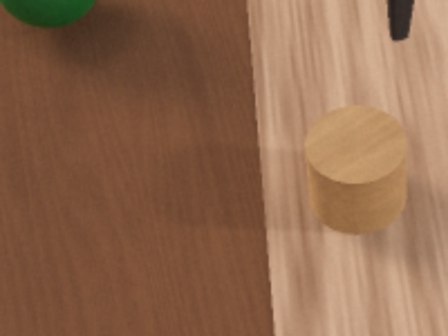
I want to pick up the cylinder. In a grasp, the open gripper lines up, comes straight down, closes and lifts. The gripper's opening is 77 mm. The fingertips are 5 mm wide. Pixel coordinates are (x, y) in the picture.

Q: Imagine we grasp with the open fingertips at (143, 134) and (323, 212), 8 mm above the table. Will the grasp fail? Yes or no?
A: Yes
